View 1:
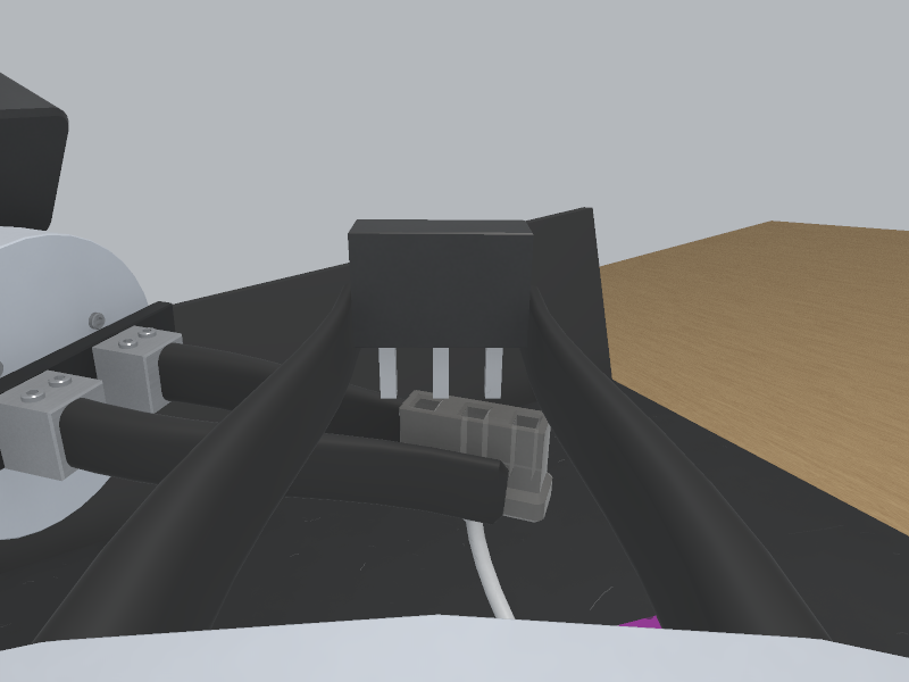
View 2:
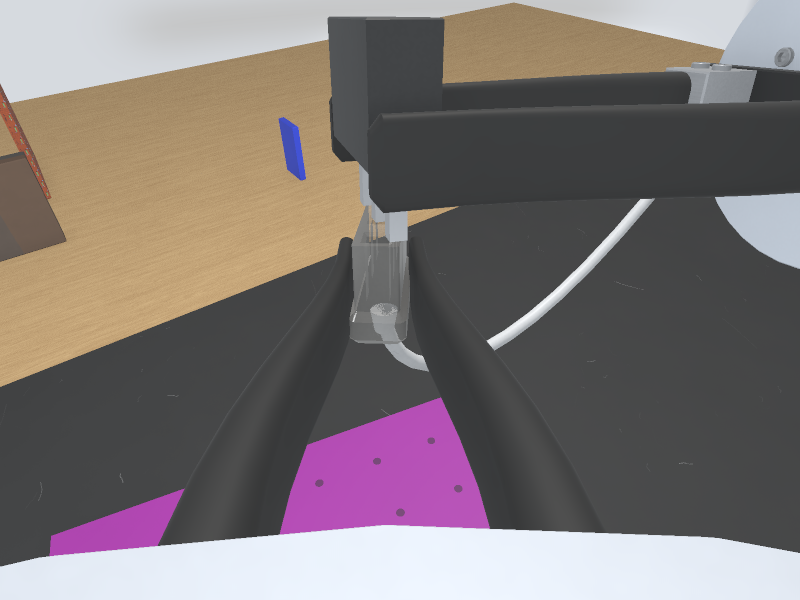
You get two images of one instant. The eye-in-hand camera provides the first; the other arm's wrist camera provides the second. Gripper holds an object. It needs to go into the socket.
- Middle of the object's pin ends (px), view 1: (440, 394)
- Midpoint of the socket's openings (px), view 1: (475, 410)
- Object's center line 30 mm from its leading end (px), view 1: (440, 270)
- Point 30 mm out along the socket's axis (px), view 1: (479, 286)
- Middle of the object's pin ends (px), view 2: (381, 219)
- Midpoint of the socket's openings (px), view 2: (382, 219)
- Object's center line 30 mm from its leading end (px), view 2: (378, 72)
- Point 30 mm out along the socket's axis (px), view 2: (379, 83)
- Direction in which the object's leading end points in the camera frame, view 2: [0.00, 0.89, 0.46]
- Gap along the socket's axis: 3.0 mm
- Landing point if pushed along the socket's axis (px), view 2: (381, 231)
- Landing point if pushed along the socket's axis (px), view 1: (440, 406)
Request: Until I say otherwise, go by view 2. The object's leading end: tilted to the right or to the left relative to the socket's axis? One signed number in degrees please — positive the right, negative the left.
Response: 0
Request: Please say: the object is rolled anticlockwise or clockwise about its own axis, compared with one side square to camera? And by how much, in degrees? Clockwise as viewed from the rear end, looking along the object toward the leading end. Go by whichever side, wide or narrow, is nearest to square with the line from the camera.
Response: Anticlockwise, 14°
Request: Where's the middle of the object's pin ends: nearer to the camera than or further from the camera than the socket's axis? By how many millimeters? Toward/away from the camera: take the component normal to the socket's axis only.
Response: Nearer, 8.3 mm
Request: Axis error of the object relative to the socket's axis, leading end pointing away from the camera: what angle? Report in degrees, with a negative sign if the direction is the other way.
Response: 0
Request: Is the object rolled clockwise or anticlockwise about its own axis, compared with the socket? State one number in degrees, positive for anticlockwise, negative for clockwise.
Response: +19
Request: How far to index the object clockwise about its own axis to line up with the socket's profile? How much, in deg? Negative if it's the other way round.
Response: +19
